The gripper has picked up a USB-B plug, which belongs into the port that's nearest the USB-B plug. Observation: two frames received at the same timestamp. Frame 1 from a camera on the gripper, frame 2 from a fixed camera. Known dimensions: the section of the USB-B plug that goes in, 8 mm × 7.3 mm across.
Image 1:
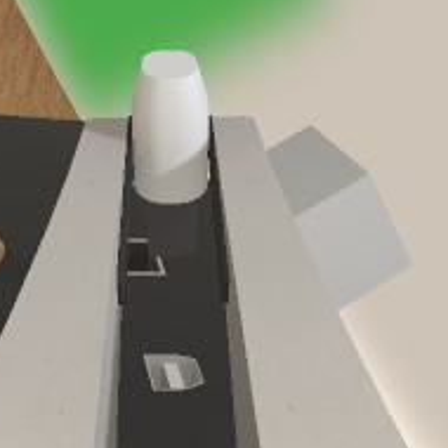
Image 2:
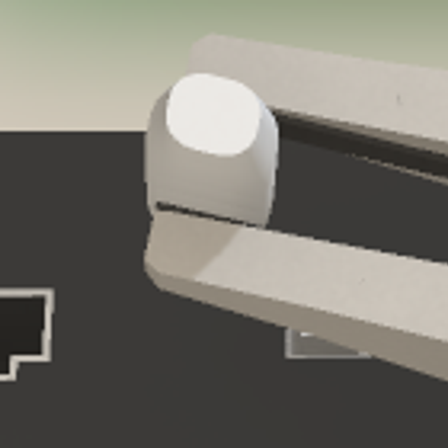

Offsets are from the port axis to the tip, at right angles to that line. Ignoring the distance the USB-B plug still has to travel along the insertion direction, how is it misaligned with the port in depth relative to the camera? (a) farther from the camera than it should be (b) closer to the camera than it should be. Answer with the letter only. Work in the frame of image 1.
a
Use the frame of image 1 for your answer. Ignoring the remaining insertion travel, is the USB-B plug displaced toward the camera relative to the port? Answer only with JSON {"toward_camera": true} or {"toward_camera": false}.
{"toward_camera": false}
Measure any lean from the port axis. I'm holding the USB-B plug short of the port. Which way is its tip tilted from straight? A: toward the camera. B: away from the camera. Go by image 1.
B
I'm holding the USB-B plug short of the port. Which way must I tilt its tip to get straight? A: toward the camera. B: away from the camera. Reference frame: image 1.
A
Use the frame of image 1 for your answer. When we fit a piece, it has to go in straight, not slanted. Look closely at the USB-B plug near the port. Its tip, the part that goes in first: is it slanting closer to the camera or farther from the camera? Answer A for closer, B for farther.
B
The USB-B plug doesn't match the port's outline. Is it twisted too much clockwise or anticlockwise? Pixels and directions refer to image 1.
clockwise
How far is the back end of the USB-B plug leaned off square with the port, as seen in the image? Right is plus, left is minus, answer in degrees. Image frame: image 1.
-6°
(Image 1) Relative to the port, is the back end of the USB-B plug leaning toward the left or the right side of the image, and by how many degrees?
Toward the left side, 6 degrees
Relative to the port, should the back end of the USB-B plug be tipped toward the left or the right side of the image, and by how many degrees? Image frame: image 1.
Toward the right side, 6 degrees
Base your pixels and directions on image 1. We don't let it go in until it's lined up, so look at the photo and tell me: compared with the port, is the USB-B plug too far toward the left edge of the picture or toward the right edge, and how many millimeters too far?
Toward the left edge, 3.4 mm
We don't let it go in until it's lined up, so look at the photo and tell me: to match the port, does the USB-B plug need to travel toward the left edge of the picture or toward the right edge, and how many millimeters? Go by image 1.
Toward the right edge, 3.4 mm
